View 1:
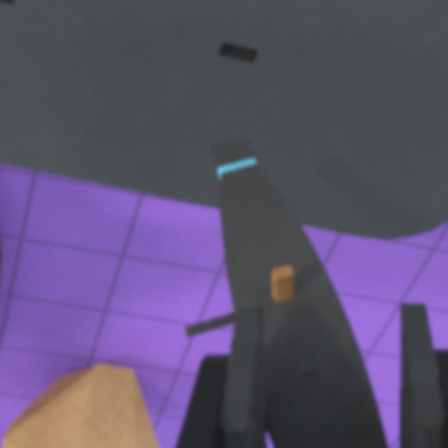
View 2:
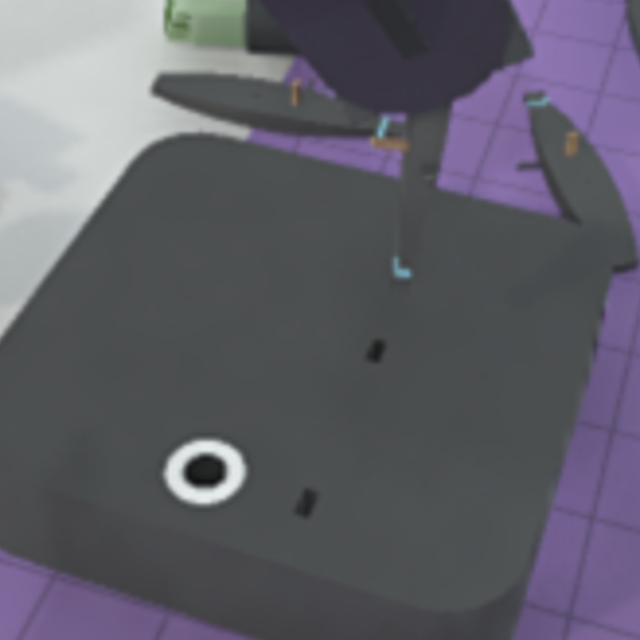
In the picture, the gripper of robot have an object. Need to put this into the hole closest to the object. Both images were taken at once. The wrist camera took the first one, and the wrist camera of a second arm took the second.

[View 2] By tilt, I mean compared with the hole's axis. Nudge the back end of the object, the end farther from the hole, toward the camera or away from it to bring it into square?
Toward the camera

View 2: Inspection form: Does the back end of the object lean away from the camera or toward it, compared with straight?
The back end leans 18° away from the camera.

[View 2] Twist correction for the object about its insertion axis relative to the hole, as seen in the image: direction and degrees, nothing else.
clockwise 20°

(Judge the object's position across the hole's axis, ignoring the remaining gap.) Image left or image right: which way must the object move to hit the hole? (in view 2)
Image left

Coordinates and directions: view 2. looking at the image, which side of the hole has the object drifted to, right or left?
right

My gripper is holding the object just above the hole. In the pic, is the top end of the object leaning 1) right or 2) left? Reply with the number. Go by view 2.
1

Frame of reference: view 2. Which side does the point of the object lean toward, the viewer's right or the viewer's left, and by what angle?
The viewer's left, 5°

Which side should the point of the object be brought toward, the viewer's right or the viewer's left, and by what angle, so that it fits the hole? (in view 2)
The viewer's right, 5°
